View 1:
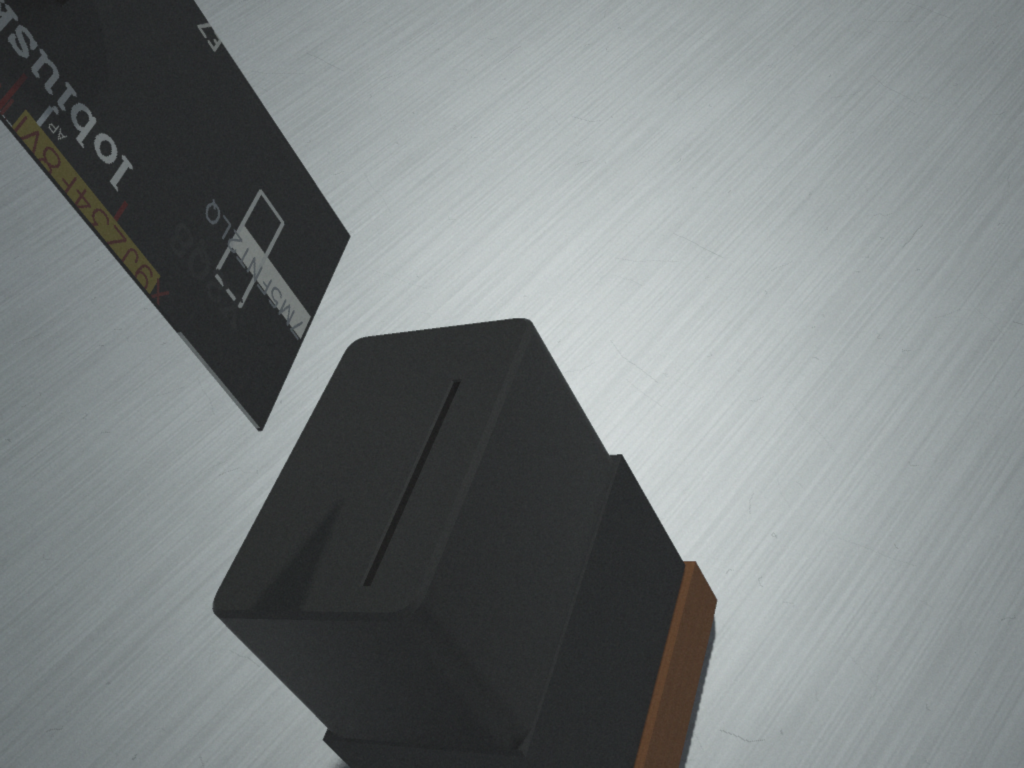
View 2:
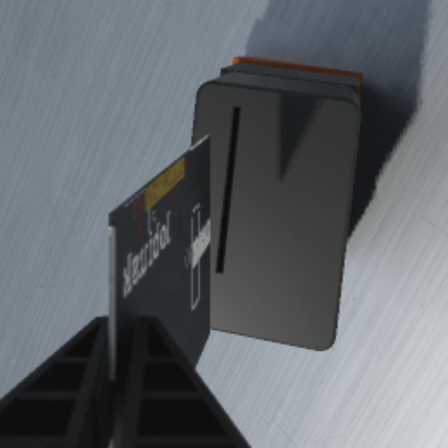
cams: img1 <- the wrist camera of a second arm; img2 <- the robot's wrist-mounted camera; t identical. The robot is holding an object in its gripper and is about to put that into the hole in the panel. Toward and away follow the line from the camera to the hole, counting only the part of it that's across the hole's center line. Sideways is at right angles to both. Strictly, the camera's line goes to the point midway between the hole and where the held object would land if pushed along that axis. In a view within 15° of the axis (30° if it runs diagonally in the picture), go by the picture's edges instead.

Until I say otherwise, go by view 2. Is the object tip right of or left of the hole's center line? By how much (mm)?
right, 1.2 mm

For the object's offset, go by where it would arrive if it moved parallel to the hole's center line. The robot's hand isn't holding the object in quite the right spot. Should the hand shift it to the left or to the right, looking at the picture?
It should shift it to the left.

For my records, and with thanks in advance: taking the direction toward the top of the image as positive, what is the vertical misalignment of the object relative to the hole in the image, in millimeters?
-2.5 mm

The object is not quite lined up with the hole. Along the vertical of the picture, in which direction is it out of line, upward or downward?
Downward

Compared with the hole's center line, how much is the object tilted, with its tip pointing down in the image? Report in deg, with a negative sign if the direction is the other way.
0

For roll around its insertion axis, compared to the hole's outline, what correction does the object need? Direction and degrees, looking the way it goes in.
Clockwise 6°
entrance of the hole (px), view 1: (413, 476)
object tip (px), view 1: (308, 327)
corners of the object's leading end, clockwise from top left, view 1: (345, 242), (349, 241), (265, 425), (261, 426)
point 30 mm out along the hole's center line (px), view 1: (341, 378)
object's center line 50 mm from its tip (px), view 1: (153, 116)
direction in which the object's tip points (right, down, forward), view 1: [0.42, 0.68, 0.60]
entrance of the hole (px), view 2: (228, 190)
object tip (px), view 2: (209, 233)
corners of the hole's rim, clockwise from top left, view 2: (234, 108), (239, 109), (222, 271), (216, 270)
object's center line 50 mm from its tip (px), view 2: (165, 301)
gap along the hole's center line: 42.1 mm
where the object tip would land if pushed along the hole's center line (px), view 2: (231, 197)
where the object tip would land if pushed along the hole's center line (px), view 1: (411, 467)

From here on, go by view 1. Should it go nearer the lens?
Yes
